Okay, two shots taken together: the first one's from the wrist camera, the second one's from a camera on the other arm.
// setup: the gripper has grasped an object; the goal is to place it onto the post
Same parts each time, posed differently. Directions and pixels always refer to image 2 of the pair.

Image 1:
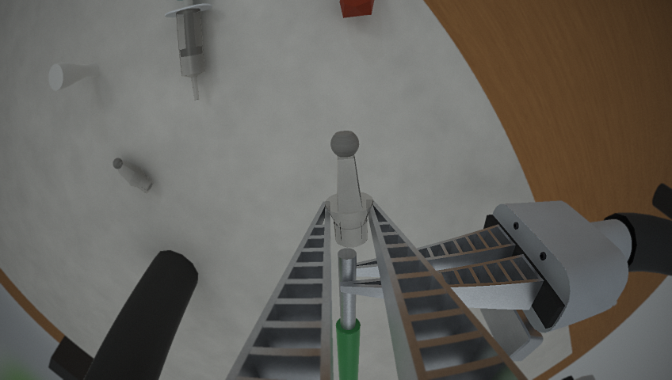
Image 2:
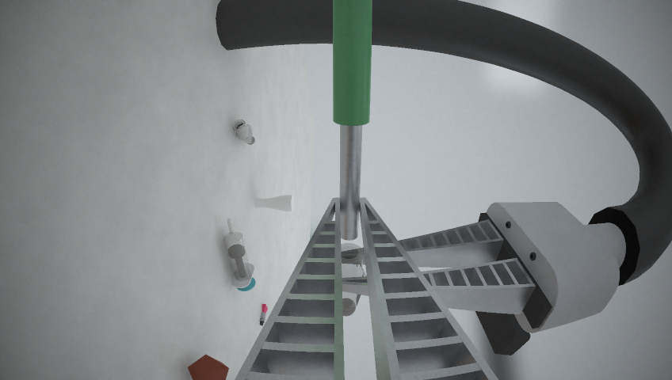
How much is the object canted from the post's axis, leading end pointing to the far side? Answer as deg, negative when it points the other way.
-3
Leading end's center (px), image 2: [348, 252]
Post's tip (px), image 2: [348, 234]
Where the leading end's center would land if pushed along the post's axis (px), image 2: [349, 237]

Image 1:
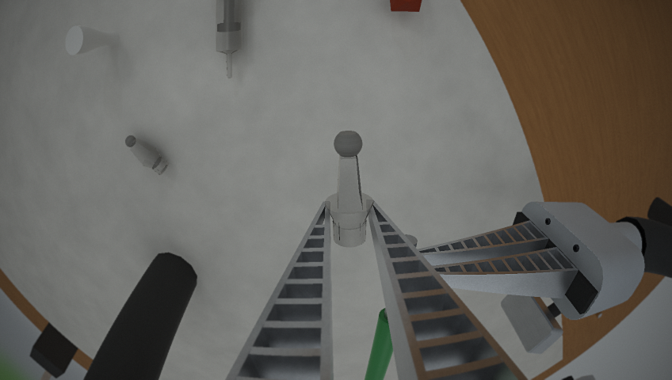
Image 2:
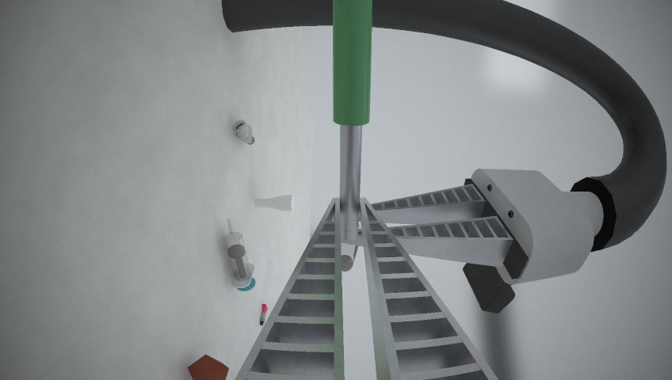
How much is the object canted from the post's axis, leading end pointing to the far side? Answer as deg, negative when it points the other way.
-4
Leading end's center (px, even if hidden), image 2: [346, 207]
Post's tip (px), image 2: [348, 234]
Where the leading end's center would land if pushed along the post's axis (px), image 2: [346, 206]
